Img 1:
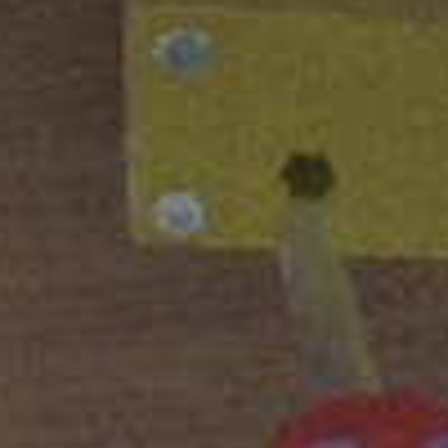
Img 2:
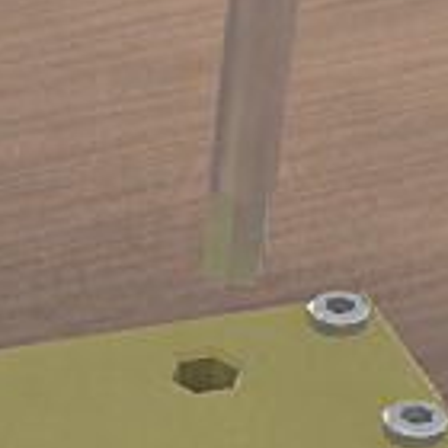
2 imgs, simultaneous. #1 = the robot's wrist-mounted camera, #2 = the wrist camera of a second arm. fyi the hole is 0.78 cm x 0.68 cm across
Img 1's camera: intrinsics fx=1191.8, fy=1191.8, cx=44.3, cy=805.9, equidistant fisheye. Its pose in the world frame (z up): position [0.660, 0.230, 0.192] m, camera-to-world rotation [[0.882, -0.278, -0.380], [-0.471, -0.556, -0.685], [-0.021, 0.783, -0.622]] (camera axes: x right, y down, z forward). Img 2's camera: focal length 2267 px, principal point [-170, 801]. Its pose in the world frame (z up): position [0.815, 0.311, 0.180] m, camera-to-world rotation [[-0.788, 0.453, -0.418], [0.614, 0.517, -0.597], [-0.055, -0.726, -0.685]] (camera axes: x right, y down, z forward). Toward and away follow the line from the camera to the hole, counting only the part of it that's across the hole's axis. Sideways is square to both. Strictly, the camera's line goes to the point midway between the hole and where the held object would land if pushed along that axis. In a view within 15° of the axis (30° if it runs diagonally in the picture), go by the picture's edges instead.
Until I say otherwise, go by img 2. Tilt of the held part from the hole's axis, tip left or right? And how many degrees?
Left, 2°
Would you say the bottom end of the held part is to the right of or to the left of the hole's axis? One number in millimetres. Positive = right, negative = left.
2
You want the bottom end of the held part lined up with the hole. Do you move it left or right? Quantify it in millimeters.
Left, 2 mm
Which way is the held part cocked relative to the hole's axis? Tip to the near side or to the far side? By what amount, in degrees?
Near side, 1°
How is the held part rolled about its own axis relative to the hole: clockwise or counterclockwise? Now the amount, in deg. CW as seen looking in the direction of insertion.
0°
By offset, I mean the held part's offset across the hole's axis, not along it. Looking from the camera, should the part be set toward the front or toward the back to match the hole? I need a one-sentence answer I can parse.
It should be set toward the front.
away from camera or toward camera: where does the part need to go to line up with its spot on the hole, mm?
toward camera, 3 mm
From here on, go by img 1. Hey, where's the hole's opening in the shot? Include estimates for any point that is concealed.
[309, 179]
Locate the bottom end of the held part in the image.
[298, 222]
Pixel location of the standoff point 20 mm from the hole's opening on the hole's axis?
[337, 241]
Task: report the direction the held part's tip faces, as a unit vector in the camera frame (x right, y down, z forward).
[0.06, -0.78, 0.62]
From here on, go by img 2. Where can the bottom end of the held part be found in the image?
[232, 272]
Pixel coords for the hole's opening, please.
[205, 369]
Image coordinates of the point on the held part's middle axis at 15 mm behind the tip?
[247, 140]
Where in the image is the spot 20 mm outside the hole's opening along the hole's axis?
[217, 200]
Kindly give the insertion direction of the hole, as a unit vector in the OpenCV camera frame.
[0.05, 0.73, 0.69]
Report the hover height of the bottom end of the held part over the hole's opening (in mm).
10 mm
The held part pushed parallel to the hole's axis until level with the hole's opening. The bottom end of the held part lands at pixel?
[225, 355]
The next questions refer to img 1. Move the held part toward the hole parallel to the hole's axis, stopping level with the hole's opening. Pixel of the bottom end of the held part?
[286, 191]
